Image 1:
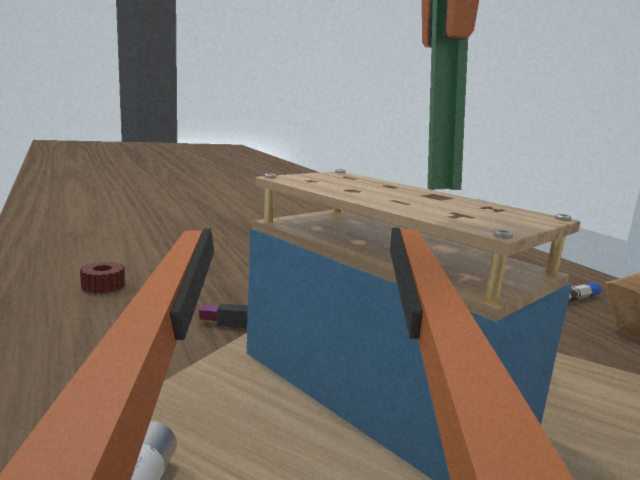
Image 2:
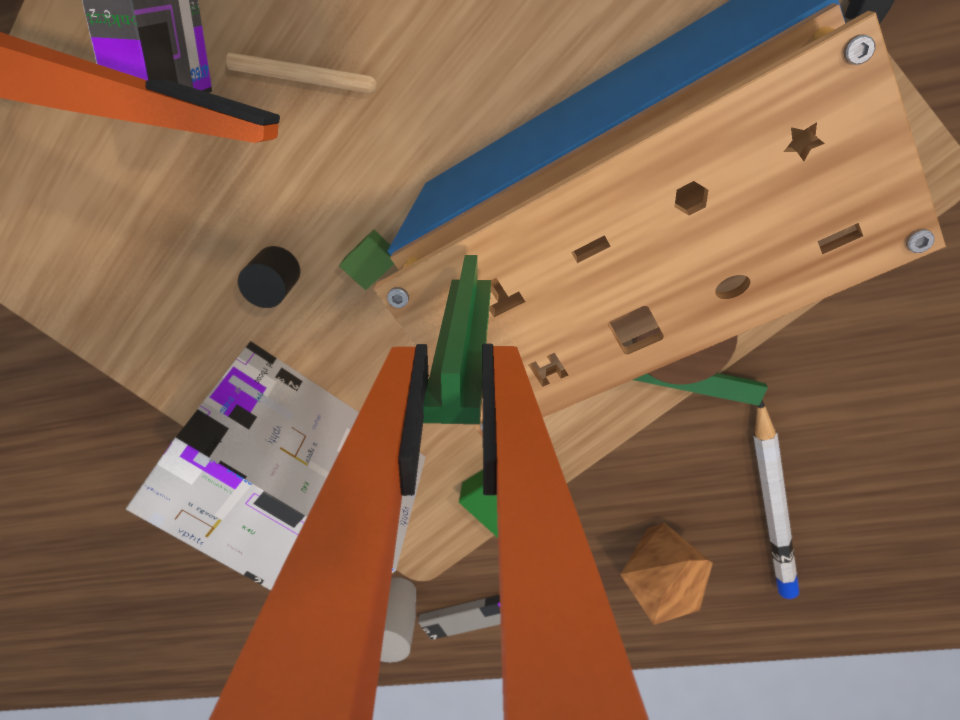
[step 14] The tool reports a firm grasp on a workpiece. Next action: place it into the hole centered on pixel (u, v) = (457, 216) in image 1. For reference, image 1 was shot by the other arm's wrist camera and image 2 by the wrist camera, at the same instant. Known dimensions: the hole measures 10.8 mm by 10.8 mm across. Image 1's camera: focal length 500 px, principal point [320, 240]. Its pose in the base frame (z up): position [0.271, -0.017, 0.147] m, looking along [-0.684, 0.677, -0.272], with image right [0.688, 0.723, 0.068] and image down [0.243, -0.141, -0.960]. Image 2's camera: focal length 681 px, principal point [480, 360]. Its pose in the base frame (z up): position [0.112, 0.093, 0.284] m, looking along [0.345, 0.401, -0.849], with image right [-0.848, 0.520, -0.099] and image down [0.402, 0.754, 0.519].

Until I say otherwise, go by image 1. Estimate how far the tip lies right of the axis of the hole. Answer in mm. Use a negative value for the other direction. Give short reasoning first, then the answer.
Tip at [442, 188], hole at [457, 216]
Gap along the axis ≈ 12.3 mm
Pushed straight in, it lands at [437, 220]
Its miss has a component of 19.0 px left
Scale that way ≈ 2.6 px/mm
Offset = 19.0 / 2.6 = 7.3 mm
So: -7.3
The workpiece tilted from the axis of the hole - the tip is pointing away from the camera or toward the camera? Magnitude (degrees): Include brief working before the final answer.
If it were straight, the workpiece would be seen about 81° from end-on
It's seen about 82° from end-on
Its tail end leans 82 - 81 = 1° away from the camera, so its tip points toward the camera
So: Toward, 1°
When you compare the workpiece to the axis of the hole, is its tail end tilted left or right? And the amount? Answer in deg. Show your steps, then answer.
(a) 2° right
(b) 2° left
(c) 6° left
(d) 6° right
Tip at [442, 188]
50 mm back along its center line: [447, 49]
If it were straight, that would be at [461, 48]
The difference has a component of 13.9 px left
At about 2.89 px/mm, that's 13.9 / 2.89 = 4.8 mm
Its tail end leans asin(4.8 / 50) = 6° that way, so its tip points right
So: c
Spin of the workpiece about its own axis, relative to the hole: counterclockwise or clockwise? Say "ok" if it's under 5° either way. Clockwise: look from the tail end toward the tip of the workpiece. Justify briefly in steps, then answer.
Across its tip, its midline runs from [429, 189] to [454, 187]
Matched to the hole, that would run from [434, 190] to [449, 187]
So it's rolled about 31° clockwise
So: Clockwise
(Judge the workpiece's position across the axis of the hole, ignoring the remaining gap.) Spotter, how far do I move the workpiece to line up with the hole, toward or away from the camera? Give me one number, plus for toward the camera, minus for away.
-11.8 mm
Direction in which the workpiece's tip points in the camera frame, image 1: [0.02, 0.97, 0.24]
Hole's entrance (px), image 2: [500, 295]
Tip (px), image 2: [471, 273]
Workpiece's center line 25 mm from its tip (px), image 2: [465, 309]
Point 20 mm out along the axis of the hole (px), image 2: [494, 328]
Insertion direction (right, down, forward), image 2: [0.10, -0.52, 0.85]
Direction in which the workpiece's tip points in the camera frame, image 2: [0.04, -0.45, 0.89]
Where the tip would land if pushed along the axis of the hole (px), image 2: [476, 255]
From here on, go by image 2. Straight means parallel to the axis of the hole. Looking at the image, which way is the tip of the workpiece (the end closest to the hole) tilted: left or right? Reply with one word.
left
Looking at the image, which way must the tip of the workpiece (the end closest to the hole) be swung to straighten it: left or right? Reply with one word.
right
